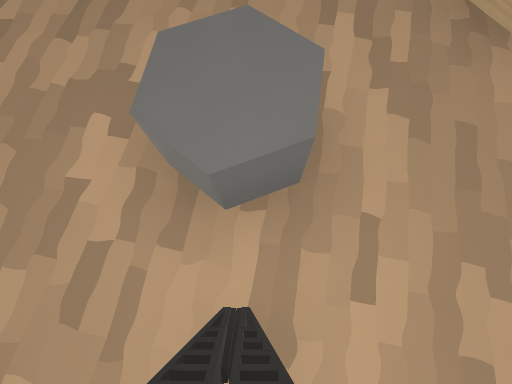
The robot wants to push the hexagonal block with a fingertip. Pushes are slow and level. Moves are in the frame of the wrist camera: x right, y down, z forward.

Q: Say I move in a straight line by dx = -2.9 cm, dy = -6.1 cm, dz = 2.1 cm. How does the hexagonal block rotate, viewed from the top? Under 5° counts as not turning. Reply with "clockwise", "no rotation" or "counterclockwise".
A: clockwise

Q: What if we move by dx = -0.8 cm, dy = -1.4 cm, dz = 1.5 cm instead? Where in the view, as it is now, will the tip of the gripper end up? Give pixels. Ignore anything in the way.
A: (219, 263)
